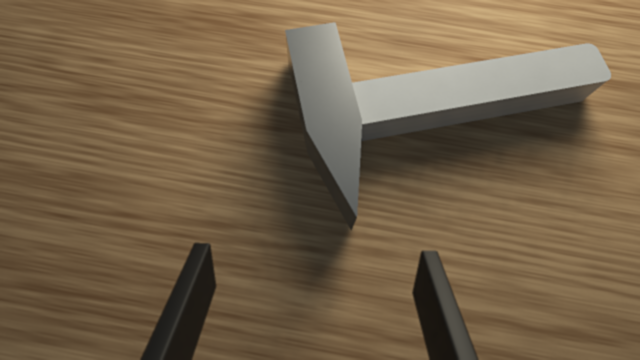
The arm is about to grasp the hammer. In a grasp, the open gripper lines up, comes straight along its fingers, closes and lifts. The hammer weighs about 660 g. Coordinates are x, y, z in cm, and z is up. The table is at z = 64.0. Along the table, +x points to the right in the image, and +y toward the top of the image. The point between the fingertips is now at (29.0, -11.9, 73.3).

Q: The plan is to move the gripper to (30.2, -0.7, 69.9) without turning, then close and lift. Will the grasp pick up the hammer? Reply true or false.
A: false

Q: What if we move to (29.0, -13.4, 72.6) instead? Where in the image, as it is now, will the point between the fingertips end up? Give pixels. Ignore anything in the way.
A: (314, 325)

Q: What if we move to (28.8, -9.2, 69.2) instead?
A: (308, 214)

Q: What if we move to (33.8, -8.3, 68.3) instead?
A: (421, 199)

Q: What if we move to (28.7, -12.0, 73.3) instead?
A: (303, 273)
